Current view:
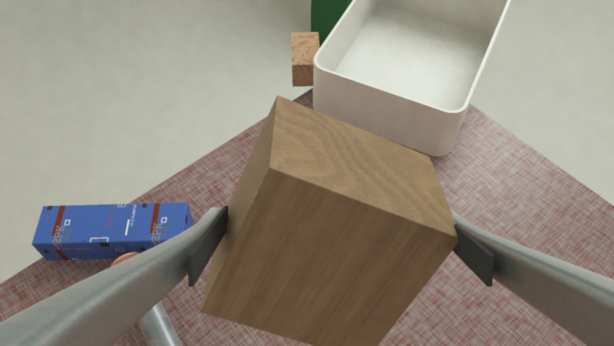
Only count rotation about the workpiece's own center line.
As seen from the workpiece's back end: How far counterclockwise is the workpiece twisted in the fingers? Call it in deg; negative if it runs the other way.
-24.0
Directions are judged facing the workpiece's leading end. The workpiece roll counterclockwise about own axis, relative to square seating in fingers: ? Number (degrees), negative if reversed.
24.0
